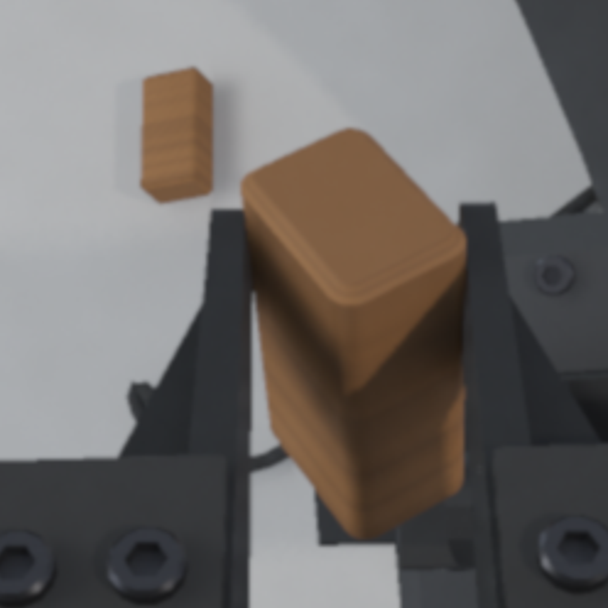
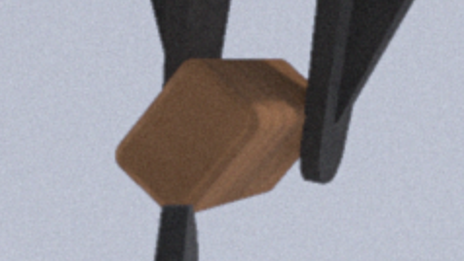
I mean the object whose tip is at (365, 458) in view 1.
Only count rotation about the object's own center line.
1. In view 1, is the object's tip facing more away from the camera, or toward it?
Away
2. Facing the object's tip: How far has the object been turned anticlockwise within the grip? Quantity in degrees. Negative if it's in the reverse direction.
-31.2
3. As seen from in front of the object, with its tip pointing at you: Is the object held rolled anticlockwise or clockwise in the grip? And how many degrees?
31.2° clockwise
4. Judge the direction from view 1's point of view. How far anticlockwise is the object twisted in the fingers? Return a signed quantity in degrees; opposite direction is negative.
31.2
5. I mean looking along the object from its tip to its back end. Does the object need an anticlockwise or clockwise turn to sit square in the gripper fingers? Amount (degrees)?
31.2° anticlockwise
